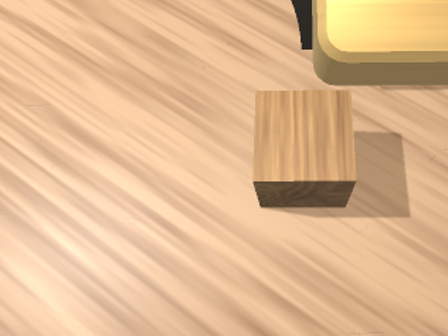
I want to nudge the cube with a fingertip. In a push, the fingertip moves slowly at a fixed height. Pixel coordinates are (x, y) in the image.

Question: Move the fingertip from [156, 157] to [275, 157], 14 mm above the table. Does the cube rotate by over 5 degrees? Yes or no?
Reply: No
